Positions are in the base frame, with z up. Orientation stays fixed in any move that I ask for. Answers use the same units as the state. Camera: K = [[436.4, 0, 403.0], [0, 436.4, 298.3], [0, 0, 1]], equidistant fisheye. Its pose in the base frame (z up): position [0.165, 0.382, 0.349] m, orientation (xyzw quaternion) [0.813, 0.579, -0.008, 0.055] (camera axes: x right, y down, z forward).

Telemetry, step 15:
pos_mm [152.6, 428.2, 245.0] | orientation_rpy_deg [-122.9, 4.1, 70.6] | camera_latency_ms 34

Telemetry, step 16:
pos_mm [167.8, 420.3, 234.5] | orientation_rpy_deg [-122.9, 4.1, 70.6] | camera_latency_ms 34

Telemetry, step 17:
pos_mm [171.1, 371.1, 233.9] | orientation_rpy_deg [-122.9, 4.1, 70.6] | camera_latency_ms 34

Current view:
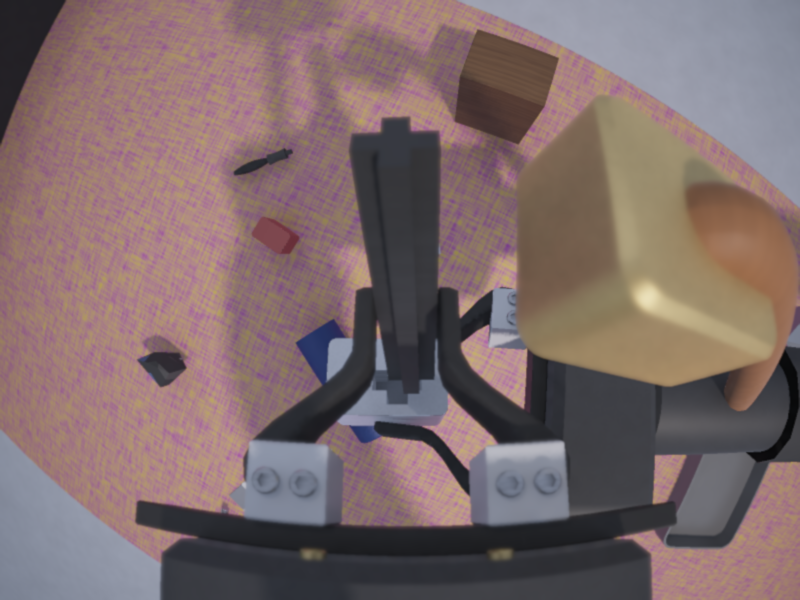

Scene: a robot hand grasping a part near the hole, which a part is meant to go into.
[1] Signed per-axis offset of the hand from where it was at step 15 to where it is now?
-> [18.5, -57.1, -11.1]
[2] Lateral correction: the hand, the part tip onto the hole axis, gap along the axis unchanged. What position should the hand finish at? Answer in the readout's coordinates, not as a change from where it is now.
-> [170.1, 366.1, 234.6]
